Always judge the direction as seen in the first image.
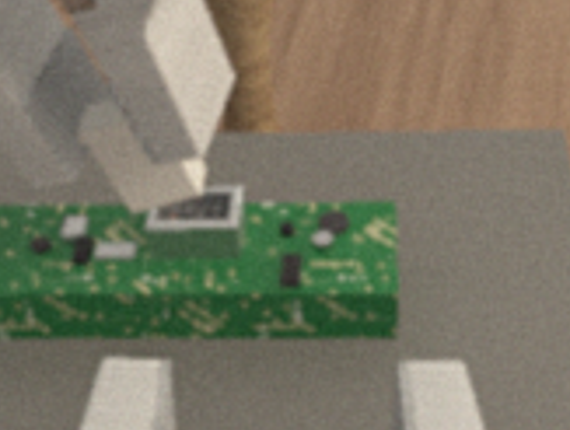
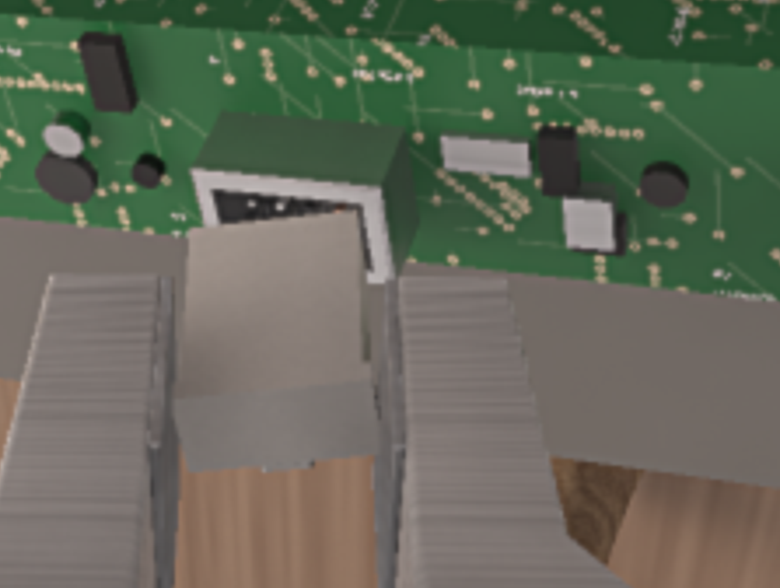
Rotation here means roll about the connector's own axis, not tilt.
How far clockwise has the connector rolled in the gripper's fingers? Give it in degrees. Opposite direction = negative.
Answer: -9
